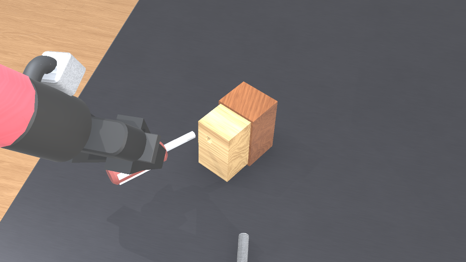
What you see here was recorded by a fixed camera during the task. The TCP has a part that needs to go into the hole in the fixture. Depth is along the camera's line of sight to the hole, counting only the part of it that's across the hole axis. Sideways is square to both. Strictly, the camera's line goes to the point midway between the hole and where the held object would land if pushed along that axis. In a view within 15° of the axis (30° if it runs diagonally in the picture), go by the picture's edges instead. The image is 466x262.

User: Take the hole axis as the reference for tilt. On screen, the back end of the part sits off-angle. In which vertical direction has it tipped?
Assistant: Up
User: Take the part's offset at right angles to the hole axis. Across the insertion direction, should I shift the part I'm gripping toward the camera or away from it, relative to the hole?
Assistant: I should shift it toward the camera.
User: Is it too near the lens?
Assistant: No
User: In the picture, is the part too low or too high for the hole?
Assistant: It's too high in the picture.
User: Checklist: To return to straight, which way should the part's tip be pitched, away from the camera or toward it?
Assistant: The tip should be pitched 12° away from the camera.
